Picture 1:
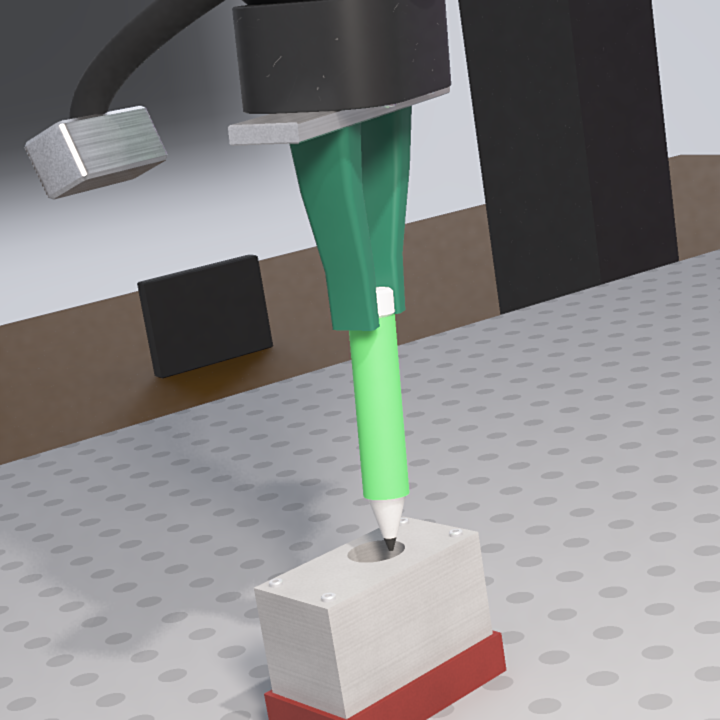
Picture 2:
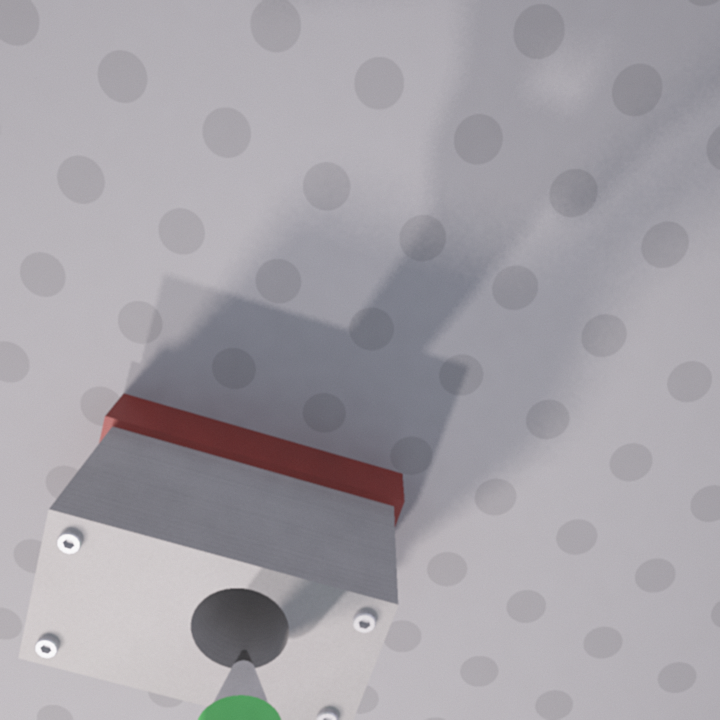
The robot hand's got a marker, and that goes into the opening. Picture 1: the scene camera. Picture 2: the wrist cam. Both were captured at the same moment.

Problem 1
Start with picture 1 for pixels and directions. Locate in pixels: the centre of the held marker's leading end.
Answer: (391, 550)

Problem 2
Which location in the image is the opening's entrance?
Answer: (376, 551)

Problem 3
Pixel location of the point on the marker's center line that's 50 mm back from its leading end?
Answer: (379, 408)

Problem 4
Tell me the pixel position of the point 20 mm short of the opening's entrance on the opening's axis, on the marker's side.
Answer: (367, 497)

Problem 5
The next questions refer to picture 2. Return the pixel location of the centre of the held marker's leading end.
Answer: (244, 652)

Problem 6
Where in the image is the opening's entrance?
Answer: (239, 629)

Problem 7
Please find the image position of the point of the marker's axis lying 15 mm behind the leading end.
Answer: (240, 708)

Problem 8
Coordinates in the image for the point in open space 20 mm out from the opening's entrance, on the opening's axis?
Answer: (221, 702)

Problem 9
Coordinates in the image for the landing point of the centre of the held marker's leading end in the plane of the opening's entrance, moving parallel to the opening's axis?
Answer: (244, 651)

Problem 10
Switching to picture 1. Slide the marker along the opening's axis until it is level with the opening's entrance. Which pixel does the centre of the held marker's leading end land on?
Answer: (391, 551)

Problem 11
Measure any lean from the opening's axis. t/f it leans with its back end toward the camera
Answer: false

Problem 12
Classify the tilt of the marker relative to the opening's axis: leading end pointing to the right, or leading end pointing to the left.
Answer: Left

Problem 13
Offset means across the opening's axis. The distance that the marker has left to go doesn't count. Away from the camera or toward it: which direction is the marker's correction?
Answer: Away from the camera.

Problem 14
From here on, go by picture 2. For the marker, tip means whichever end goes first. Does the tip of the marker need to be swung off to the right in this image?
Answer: Yes.

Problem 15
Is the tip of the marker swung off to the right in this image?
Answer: No.
